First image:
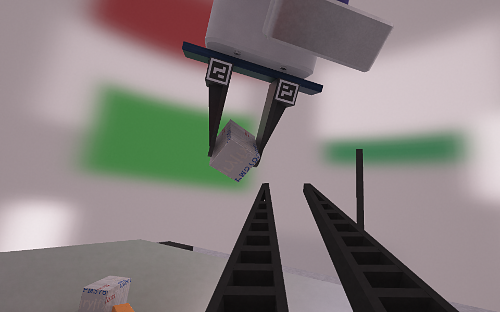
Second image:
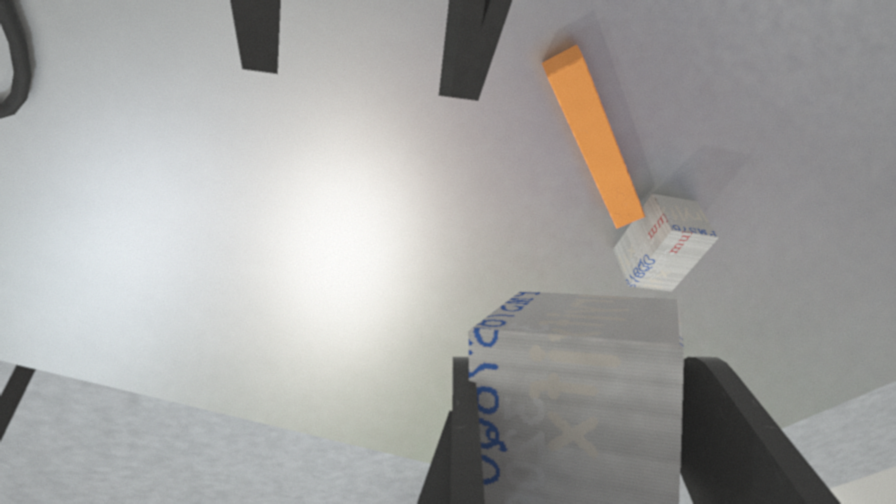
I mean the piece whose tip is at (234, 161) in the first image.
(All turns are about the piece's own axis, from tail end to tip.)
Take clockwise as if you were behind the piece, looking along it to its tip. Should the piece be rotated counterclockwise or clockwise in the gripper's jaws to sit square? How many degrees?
Clockwise, 22°

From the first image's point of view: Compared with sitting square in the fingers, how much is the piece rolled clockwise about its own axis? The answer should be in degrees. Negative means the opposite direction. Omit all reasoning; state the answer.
22
